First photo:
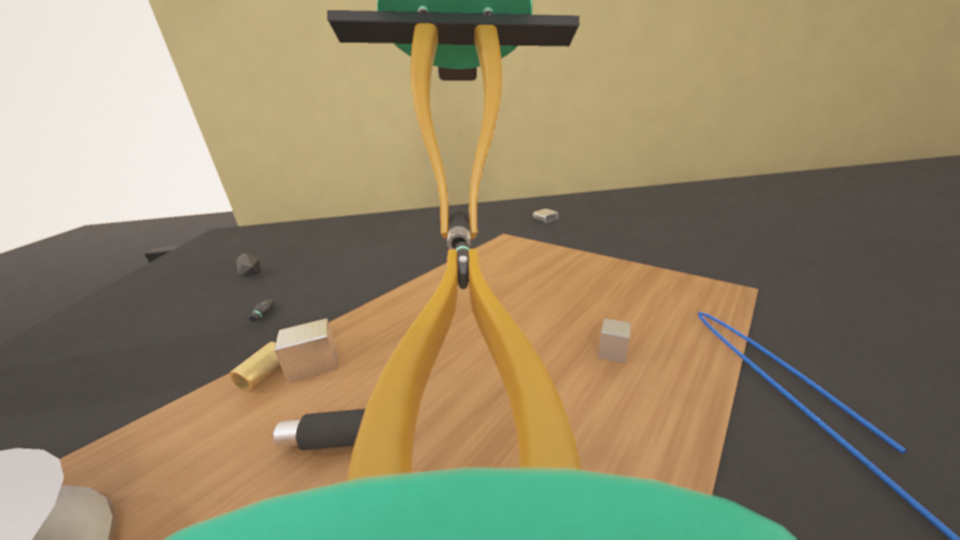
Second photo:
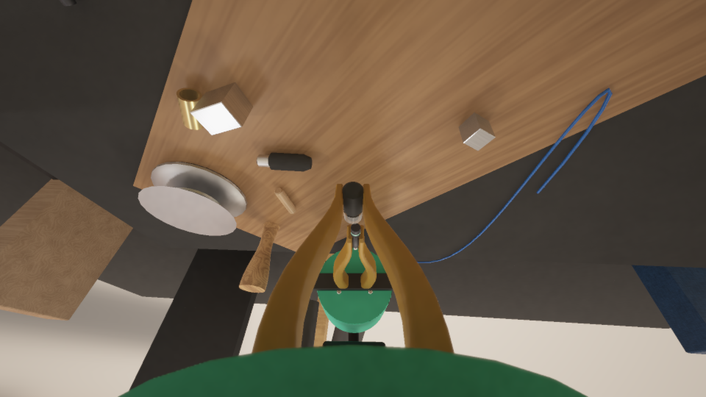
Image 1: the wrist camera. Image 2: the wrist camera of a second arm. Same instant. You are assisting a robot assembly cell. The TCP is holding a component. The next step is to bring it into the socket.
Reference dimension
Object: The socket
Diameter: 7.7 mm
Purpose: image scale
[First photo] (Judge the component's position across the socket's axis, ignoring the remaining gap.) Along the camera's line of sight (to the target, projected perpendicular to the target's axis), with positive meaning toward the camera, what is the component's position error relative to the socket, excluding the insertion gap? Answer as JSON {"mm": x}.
{"mm": 2.9}

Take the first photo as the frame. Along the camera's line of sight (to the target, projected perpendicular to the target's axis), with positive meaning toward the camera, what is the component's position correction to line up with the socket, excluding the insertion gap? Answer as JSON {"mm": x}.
{"mm": -2.9}

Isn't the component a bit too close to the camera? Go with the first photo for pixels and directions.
Yes

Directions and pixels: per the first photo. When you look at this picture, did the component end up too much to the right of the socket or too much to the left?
right

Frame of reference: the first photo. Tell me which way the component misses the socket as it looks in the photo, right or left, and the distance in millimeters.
Right, 1.8 millimeters

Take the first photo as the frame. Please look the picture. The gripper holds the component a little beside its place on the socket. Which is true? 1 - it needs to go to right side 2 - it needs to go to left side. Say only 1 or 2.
2
